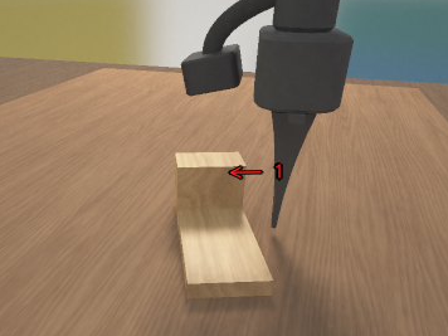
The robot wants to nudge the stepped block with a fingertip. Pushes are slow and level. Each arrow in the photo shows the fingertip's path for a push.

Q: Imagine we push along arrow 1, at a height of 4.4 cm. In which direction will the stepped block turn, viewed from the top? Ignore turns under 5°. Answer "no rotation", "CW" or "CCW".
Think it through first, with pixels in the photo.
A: The push goes from [261, 172] to [230, 172].
In the photo, it goes mostly left.
The center of mass is at [212, 210]. Projected to the push's height, it's at [213, 183].
The push's line passes above the center of mass.
Pushing left, above the center of mass, turns it counterclockwise.
Answer: CCW
